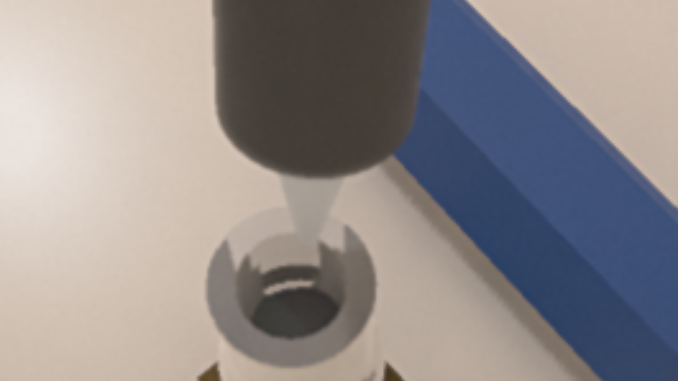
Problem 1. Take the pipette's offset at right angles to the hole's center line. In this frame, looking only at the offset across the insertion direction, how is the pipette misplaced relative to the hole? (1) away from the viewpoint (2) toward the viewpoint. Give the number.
1
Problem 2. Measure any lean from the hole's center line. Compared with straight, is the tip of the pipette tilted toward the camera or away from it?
The tip is tilted 18° toward the camera.
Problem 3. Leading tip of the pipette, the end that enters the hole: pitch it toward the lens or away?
Away
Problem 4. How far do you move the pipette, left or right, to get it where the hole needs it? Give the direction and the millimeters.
2 mm left
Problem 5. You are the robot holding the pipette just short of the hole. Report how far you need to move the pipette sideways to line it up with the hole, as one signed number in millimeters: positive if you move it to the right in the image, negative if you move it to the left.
-2 mm
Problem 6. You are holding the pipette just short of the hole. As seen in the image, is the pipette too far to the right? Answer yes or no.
Yes
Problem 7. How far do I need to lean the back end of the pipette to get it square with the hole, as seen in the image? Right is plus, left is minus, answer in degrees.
-5°
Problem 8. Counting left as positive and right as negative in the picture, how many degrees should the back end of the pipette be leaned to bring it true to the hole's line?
5°
